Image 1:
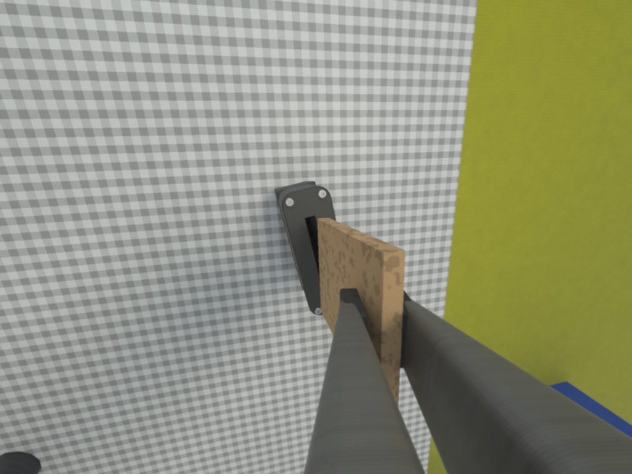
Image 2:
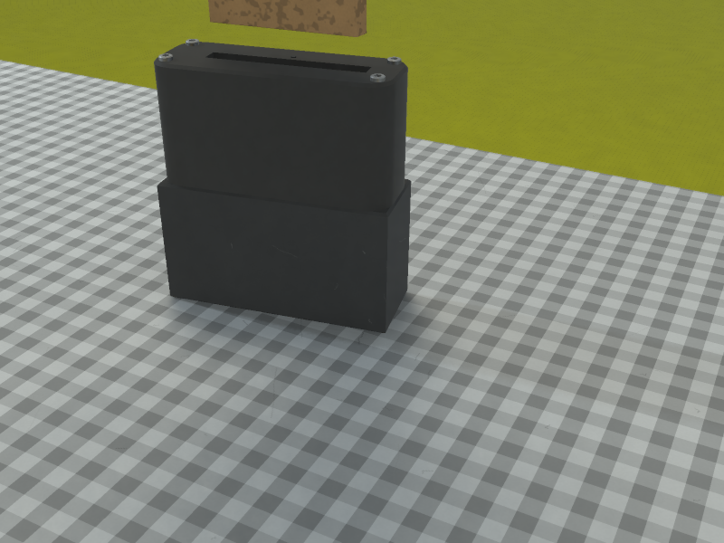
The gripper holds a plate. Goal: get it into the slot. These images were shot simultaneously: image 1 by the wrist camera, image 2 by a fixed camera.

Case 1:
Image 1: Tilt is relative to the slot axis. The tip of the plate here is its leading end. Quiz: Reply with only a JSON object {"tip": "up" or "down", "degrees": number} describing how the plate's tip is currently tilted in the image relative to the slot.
{"tip": "down", "degrees": 2}
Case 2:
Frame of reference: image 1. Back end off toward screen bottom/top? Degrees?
Toward screen top, 2°
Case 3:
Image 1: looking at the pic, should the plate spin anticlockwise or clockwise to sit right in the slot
anticlockwise
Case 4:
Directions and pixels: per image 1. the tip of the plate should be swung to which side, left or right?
right
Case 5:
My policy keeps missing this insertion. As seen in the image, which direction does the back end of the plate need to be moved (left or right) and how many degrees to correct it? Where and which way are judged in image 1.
Left, 2 degrees
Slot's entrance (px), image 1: (320, 259)
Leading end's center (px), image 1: (324, 266)
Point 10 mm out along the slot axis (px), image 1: (323, 265)
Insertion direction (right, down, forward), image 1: [-0.19, -0.24, 0.95]
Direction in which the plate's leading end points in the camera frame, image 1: [-0.22, -0.20, 0.95]
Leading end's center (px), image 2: (285, 27)
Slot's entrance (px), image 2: (287, 62)
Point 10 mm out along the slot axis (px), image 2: (285, 32)
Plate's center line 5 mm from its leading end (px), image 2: (285, 12)
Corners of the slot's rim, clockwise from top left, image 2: (204, 57), (213, 52), (371, 66), (366, 72)
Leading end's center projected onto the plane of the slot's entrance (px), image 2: (287, 62)
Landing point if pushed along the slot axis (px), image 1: (320, 259)
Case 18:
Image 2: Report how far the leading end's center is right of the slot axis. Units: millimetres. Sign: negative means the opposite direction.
0
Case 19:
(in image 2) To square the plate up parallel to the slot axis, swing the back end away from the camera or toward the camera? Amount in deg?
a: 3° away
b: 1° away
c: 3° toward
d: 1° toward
c
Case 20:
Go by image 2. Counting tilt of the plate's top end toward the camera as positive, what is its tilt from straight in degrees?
-3°
